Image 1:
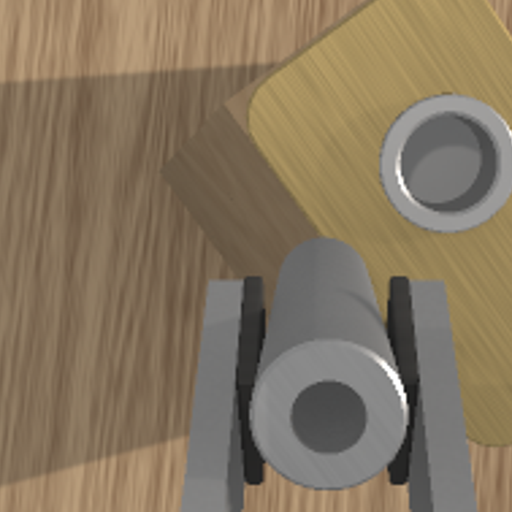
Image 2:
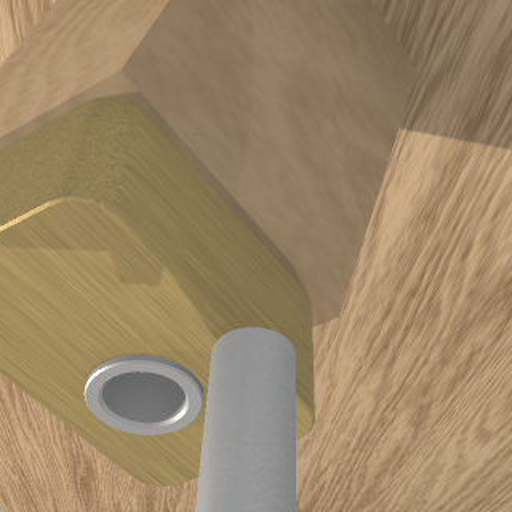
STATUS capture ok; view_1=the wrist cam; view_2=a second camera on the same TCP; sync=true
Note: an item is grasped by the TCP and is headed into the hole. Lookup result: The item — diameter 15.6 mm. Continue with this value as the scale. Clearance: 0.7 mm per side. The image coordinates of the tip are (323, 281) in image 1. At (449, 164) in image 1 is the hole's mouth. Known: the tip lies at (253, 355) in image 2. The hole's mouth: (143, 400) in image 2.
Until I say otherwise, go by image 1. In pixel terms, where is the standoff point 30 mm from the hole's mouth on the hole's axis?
(478, 178)

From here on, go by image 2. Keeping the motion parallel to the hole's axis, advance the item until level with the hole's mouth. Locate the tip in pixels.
(254, 339)

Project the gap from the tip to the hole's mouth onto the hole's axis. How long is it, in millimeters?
3.4 mm

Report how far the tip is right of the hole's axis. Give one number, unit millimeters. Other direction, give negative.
20.1

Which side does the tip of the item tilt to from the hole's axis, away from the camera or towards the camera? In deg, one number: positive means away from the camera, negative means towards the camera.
0

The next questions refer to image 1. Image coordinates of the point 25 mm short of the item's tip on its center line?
(324, 313)

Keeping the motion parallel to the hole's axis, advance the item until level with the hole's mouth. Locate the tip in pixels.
(323, 278)

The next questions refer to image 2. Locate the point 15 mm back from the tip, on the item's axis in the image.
(249, 431)

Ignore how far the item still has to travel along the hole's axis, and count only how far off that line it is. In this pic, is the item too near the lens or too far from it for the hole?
Too near

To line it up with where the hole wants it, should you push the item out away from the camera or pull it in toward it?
Push out

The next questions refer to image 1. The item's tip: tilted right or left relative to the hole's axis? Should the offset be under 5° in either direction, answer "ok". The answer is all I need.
ok
